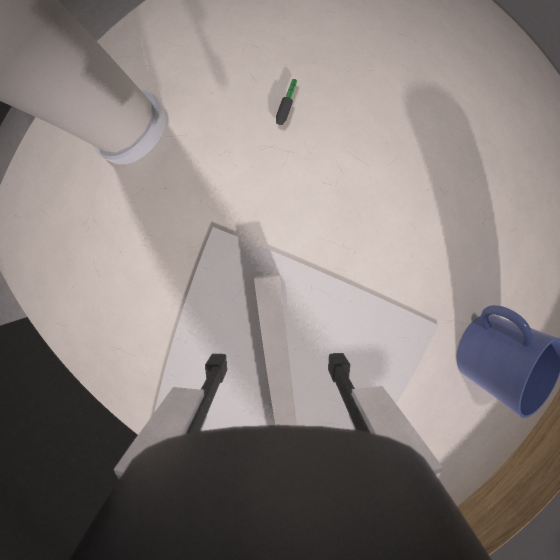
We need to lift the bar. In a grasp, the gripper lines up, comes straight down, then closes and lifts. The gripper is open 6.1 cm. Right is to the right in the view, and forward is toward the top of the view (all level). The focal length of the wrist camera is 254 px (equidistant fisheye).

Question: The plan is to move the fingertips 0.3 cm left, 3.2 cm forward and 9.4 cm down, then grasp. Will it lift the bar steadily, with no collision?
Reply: Yes

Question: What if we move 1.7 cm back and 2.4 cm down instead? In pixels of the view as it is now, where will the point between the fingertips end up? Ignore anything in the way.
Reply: [277, 369]

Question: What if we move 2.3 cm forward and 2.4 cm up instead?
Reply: [277, 340]
